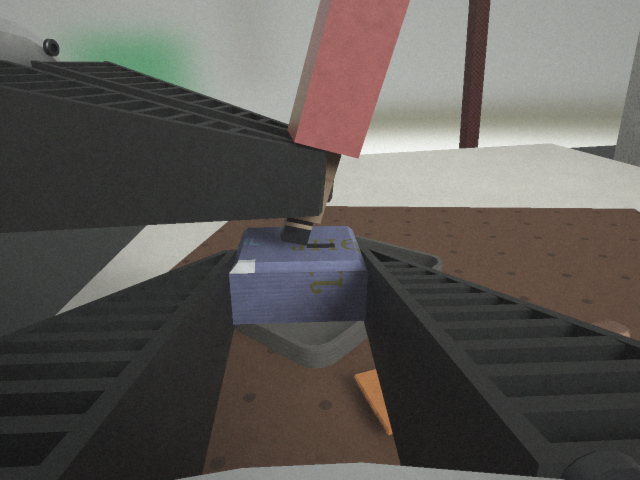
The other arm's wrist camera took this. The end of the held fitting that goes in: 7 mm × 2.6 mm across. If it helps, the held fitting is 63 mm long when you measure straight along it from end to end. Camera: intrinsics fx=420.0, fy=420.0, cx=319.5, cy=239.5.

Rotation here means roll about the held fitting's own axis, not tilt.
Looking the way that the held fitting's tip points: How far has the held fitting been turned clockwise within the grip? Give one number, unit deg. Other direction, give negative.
-24
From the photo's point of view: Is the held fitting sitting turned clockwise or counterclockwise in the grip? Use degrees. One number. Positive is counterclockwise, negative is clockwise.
24
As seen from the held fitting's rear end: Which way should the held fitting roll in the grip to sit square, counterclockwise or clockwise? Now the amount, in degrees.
clockwise, 24°
